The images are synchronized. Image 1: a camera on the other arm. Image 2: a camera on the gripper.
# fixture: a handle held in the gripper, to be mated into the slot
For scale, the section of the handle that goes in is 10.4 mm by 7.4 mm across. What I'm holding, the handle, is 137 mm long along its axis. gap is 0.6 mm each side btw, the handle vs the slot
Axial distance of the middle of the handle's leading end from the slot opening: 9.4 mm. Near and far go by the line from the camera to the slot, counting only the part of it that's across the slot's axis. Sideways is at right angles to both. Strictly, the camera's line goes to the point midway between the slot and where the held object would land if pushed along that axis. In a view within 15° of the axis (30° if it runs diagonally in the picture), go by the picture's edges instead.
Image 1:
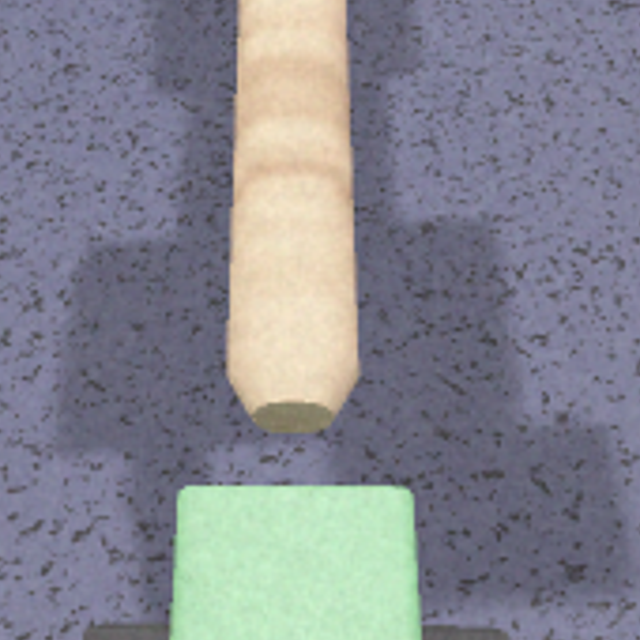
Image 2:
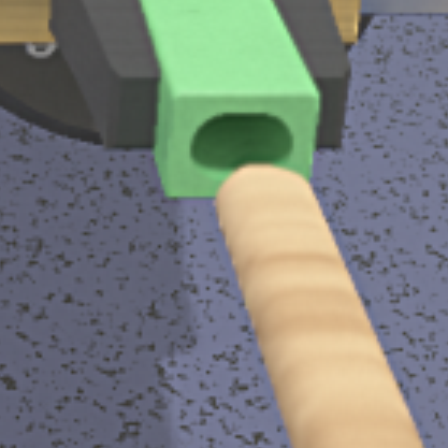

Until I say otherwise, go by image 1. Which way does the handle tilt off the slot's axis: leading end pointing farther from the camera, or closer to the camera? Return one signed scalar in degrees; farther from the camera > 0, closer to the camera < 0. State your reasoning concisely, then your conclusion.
Leading end at (293, 417)
30 mm back along its center line: (292, 129)
If it were straight, that would be at (292, 129)
The difference has a component of 0.8 px farther from the camera
At about 7.41 px/mm, that's 0.8 / 7.41 = 0.1 mm
Its back end leans asin(0.1 / 30) = 0° that way
Answer: 0

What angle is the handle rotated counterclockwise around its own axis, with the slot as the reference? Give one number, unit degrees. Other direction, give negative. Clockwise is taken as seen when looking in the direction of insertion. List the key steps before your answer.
Across its leading end, its midline runs from (252, 417) to (333, 417)
Matched to the slot, that would run from (252, 417) to (333, 417)
So it's rolled about 0°
Answer: 0

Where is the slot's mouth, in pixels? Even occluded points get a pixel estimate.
(295, 530)

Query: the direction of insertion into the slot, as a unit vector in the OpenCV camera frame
[-0.02, 0.73, -0.69]

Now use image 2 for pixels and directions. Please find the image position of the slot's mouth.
(241, 147)

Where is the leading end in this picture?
(257, 184)

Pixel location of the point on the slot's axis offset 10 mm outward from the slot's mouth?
(257, 187)

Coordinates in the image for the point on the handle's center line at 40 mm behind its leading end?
(336, 393)

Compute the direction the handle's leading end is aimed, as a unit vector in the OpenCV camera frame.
[0.00, -0.47, 0.88]

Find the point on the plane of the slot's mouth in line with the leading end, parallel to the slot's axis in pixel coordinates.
(243, 146)

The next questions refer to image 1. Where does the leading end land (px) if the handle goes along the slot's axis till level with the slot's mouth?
(293, 529)

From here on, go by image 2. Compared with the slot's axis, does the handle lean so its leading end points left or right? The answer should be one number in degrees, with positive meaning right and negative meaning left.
0

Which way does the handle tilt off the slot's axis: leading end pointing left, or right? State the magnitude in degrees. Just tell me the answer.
0°
